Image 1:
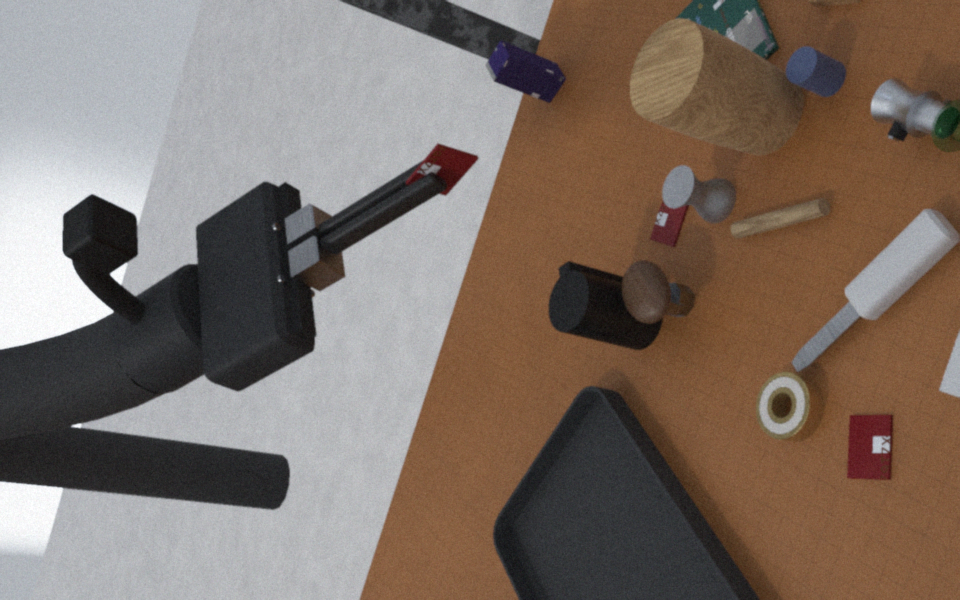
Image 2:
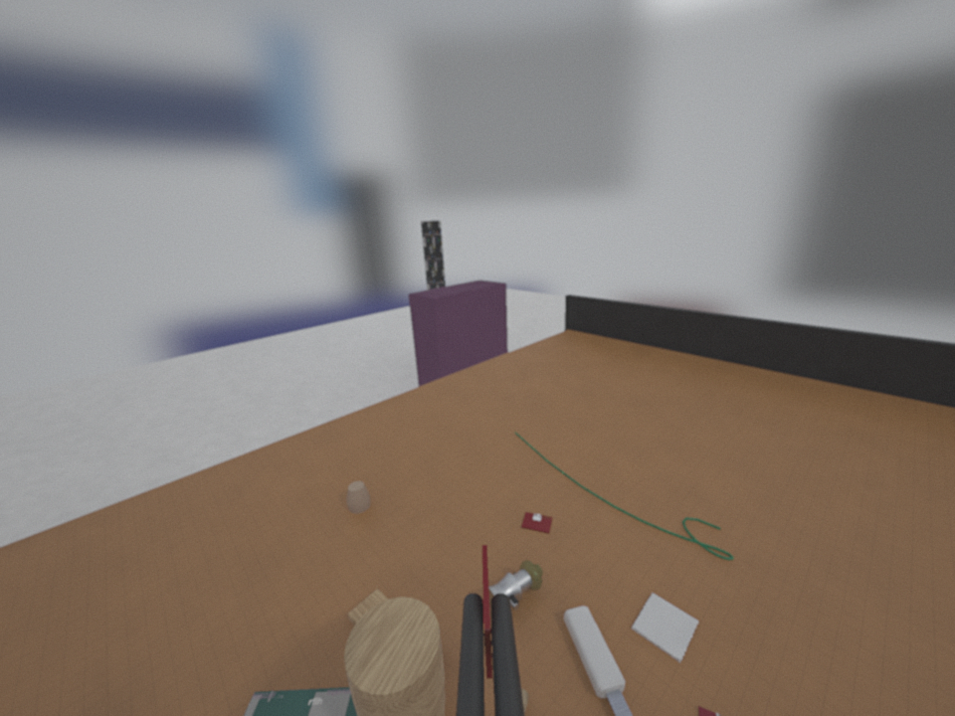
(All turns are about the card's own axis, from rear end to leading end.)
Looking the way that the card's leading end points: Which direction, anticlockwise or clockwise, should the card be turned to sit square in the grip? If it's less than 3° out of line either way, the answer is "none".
none
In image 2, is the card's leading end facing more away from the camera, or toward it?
Away
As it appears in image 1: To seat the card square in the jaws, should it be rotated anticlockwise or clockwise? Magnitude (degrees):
Anticlockwise, 2°
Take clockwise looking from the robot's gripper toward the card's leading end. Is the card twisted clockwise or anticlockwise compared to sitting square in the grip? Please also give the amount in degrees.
Anticlockwise, 2°
